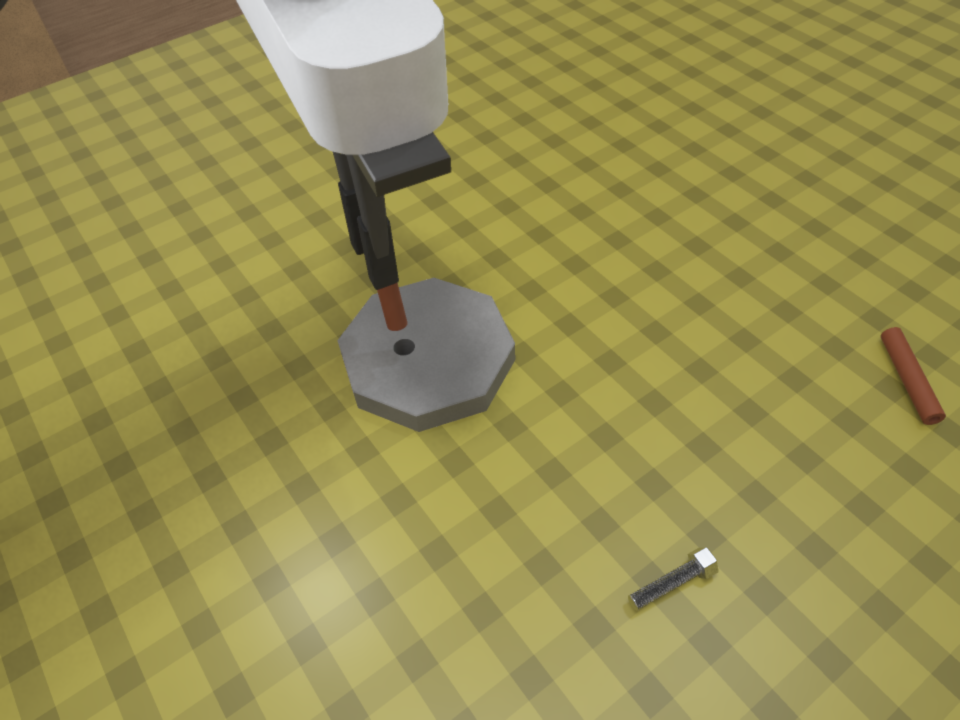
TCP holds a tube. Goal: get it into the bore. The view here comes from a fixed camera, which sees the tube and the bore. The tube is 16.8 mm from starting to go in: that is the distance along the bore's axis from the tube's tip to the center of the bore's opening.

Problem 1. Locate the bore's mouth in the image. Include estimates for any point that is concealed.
[404, 347]
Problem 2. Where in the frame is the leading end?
[397, 324]
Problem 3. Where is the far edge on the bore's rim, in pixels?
[402, 339]
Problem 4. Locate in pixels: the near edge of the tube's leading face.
[398, 330]
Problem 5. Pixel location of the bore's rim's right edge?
[414, 345]
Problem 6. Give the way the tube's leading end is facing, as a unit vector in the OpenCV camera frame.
[0.14, 0.75, 0.65]
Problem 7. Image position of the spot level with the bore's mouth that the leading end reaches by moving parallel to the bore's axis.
[402, 349]
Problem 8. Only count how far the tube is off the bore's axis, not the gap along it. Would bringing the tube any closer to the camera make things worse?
Yes
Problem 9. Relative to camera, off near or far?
Near
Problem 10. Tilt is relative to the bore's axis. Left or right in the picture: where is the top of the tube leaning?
Left
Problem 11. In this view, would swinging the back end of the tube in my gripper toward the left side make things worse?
Yes
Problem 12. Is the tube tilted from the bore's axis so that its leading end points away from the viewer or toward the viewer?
Toward
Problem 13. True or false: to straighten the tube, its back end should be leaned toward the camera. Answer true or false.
true
